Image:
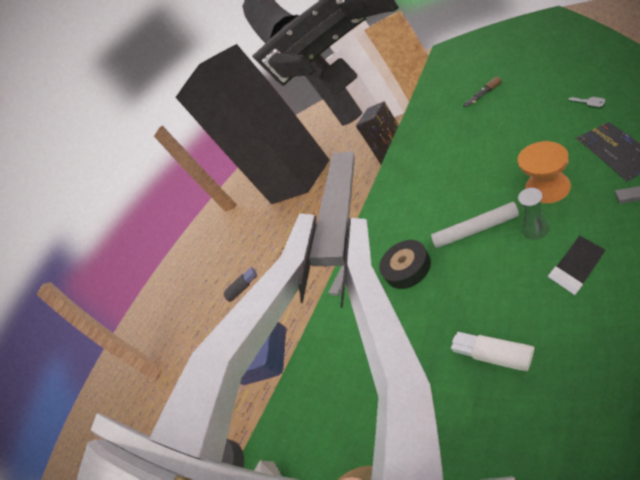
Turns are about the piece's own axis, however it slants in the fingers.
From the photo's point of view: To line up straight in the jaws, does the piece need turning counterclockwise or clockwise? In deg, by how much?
clockwise, 11°

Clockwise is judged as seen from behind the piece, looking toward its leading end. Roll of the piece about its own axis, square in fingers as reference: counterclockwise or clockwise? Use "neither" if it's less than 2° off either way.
counterclockwise

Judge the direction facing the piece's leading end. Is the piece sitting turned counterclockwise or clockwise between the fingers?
clockwise
